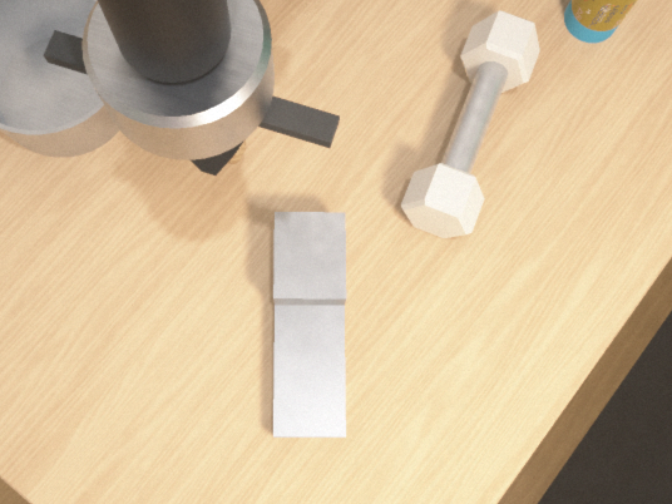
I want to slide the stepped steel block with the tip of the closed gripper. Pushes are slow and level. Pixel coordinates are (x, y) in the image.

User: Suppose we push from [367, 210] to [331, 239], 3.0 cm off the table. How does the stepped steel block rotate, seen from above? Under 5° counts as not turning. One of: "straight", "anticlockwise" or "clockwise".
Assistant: anticlockwise
